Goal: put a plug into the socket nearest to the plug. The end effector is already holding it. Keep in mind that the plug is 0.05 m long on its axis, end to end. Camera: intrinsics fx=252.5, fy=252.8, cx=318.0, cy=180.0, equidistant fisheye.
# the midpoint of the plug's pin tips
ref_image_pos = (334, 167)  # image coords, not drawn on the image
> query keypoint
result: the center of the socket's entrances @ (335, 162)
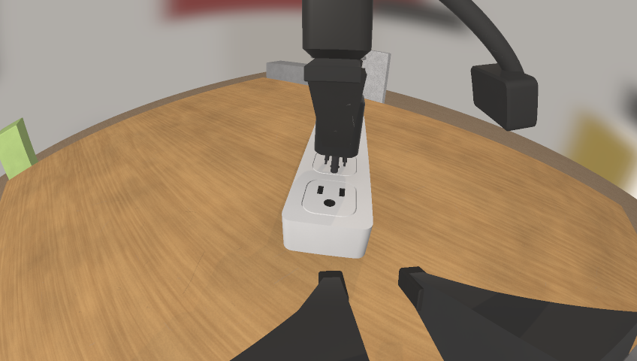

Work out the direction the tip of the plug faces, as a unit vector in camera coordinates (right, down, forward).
[-0.05, 0.82, 0.57]
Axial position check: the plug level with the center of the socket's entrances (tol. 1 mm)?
Yes
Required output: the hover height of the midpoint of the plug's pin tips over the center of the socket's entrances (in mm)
0 mm
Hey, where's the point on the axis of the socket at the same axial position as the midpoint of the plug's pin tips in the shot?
(335, 161)
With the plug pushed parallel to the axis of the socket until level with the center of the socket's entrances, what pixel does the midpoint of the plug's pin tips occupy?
(334, 167)
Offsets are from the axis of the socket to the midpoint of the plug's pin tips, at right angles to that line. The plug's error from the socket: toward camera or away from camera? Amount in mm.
Toward camera, 7 mm.
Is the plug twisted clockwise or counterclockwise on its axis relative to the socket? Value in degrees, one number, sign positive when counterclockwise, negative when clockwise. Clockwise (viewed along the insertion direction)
0
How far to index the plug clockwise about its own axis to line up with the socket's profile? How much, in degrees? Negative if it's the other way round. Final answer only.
0
